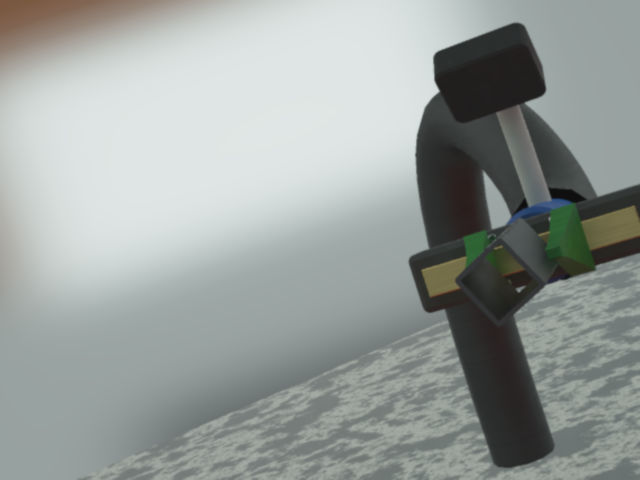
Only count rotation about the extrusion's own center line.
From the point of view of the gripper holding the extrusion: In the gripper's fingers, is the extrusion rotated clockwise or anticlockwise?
Clockwise
